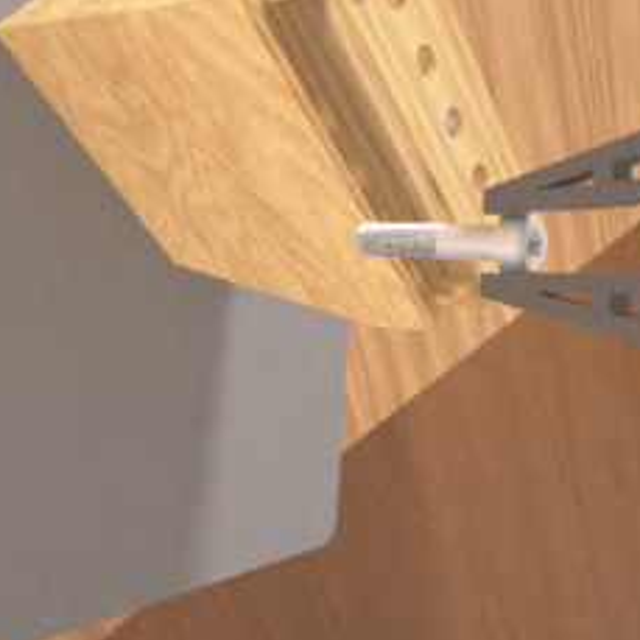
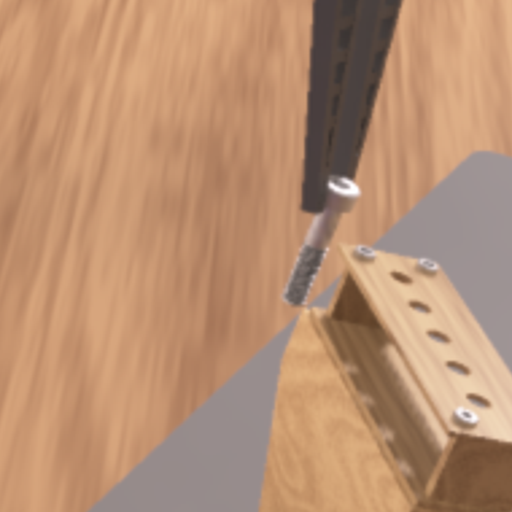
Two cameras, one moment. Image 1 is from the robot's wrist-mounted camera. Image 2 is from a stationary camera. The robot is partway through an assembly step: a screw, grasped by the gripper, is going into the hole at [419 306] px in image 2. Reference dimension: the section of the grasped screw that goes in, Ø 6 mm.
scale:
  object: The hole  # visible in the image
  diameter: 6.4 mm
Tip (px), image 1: [365, 239]
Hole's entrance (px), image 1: [426, 60]
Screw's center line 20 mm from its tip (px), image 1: [464, 242]
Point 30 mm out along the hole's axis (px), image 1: [571, 34]
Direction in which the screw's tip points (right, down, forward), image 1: [-0.79, -0.06, 0.60]
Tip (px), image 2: [292, 300]
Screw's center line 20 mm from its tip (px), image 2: [322, 230]
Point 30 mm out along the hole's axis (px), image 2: [466, 201]
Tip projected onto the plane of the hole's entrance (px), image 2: [292, 301]
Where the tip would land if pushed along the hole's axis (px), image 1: [364, 239]

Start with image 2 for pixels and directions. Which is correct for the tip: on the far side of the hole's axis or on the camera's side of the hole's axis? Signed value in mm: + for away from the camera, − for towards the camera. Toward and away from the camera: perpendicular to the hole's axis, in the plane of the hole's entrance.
-28

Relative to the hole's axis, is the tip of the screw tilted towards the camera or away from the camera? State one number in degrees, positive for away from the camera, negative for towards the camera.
2.9
